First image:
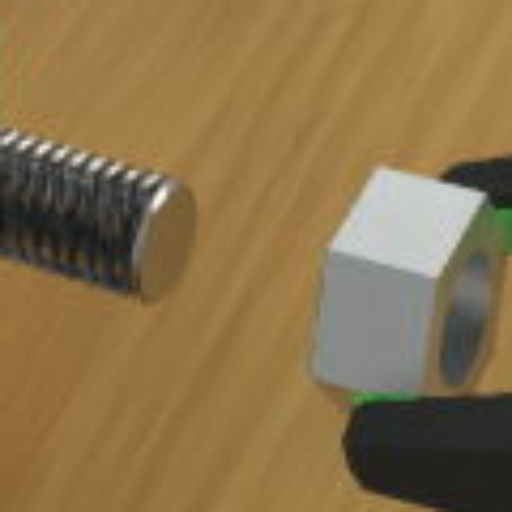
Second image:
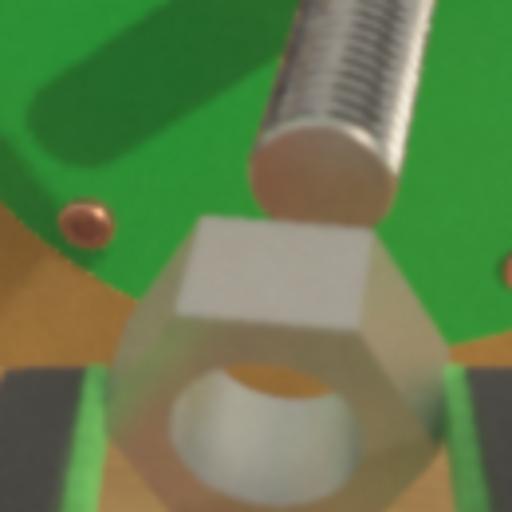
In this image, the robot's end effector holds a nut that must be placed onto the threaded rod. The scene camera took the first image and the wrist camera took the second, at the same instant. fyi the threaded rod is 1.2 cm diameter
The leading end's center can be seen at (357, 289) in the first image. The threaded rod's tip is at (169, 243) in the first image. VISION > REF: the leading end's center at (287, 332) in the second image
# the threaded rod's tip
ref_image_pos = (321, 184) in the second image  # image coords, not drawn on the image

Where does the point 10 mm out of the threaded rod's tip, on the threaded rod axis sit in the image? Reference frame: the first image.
(266, 272)
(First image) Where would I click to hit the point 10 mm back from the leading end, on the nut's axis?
(464, 318)
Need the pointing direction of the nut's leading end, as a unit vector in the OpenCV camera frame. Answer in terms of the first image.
[-0.88, -0.15, 0.44]
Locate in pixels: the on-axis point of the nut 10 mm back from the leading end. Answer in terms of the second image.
(266, 435)
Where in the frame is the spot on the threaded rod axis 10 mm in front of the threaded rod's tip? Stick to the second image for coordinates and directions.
(300, 263)
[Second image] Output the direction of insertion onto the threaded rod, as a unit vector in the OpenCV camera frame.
[0.17, -0.60, 0.78]
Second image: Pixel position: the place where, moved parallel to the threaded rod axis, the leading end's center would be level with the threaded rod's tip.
(327, 175)
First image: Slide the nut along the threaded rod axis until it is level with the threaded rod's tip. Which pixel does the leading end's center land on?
(170, 232)
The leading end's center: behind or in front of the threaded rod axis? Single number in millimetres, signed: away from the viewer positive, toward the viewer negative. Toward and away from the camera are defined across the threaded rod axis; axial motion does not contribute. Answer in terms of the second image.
-0.9
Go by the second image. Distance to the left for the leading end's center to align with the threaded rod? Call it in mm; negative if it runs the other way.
0.3
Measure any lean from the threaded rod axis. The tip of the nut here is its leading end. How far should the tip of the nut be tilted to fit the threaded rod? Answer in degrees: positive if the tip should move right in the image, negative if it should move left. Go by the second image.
+2°
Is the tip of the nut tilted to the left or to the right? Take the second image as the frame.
The tip is tilted to the left.
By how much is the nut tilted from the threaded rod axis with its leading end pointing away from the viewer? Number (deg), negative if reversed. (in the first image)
-1
